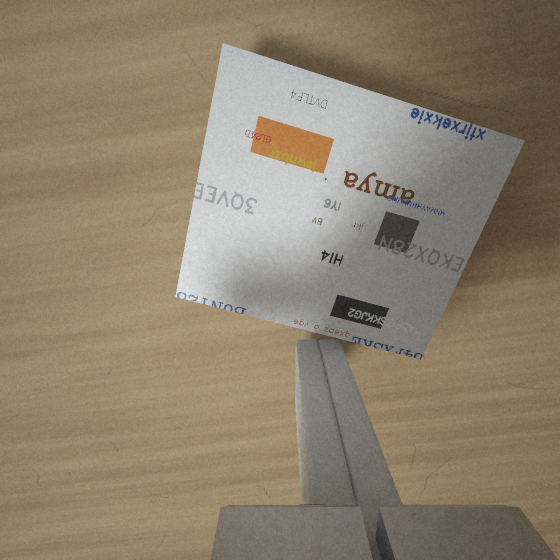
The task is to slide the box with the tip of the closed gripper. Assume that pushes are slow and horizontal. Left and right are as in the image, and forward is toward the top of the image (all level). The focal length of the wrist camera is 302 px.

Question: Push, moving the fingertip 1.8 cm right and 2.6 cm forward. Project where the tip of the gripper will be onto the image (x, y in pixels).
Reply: (389, 286)

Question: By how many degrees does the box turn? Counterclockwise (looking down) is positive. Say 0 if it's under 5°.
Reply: 29

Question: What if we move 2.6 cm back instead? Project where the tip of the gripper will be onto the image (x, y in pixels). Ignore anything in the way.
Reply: (313, 442)
